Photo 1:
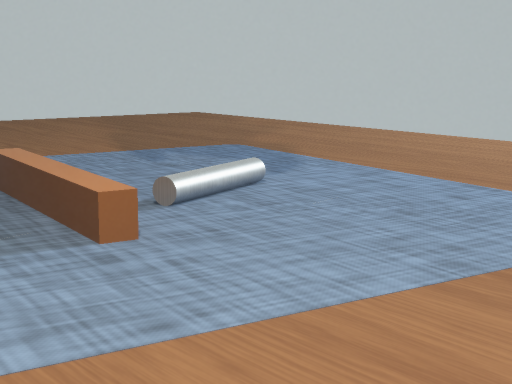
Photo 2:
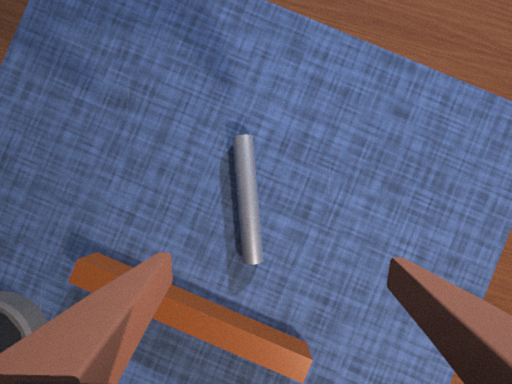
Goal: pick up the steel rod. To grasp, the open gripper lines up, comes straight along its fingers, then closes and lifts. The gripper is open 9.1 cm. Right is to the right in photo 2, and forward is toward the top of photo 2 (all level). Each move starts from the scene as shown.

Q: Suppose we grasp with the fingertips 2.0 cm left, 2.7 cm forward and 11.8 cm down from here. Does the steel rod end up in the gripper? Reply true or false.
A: false

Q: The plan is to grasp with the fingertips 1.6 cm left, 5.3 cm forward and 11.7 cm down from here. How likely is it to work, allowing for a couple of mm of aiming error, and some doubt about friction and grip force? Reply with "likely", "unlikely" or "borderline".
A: unlikely

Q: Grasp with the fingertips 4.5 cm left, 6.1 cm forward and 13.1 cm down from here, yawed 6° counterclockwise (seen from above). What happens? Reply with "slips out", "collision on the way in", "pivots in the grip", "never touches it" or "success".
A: success

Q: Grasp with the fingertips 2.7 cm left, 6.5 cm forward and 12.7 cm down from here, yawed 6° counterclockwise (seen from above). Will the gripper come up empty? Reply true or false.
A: false

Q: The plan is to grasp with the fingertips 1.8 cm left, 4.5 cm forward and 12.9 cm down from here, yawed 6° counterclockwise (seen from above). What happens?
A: It's held firmly, and lifts cleanly.

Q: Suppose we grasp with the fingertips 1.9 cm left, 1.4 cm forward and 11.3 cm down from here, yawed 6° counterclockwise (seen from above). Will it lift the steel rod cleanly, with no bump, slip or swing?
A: No
